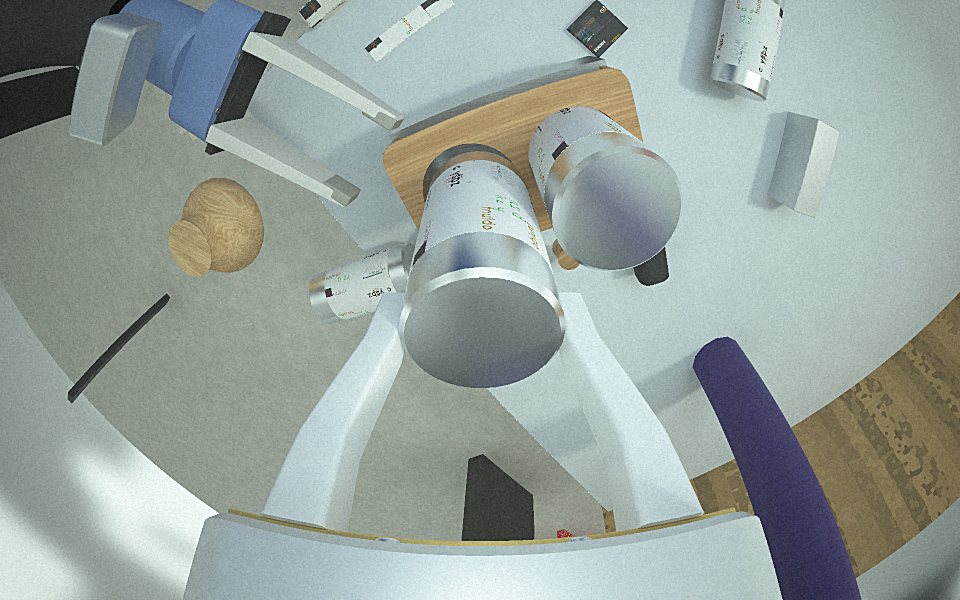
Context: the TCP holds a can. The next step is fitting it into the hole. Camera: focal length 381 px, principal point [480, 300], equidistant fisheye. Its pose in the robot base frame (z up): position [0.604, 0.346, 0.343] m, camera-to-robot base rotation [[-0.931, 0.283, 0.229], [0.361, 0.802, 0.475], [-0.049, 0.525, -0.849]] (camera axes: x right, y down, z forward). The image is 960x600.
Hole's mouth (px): [471, 190]
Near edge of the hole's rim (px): [473, 143]
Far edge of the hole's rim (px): [470, 233]
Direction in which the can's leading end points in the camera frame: [-0.02, -0.64, 0.77]
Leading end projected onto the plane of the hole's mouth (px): [477, 193]
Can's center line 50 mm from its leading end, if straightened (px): [477, 240]

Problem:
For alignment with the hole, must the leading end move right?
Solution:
No

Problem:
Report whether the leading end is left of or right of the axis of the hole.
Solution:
Right

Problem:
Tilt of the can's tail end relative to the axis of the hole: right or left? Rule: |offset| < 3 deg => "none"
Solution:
none

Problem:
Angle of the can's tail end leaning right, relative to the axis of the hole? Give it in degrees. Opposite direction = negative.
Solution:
1.1

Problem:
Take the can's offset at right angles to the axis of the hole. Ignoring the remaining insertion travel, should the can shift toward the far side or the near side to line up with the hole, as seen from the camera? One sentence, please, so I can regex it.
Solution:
It should shift toward the near side.

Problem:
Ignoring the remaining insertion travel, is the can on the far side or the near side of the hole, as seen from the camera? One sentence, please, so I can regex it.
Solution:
It is on the far side.

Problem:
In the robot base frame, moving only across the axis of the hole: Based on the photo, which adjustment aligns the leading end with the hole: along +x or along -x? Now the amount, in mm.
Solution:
+x, 2.7 mm

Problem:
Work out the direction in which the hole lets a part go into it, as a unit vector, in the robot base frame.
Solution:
[0.00, -0.14, -0.99]

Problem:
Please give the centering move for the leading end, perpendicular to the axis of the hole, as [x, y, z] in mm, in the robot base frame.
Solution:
[2.7, -3.0, 0.4]

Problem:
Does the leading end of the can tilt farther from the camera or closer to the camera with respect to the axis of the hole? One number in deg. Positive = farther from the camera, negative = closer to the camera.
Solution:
-0.7
